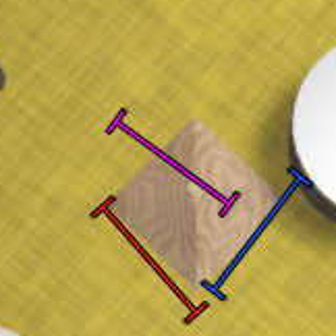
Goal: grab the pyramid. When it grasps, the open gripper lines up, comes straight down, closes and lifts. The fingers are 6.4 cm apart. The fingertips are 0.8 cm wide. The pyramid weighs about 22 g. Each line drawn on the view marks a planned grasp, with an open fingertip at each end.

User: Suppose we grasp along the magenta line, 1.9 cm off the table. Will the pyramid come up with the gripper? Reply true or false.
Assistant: false
